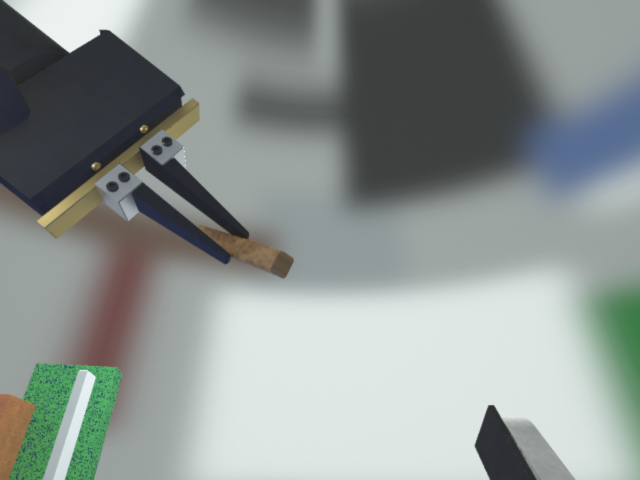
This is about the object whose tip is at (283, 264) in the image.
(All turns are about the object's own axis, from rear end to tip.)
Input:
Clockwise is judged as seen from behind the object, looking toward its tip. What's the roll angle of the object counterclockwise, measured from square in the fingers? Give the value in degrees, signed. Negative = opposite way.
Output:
-18
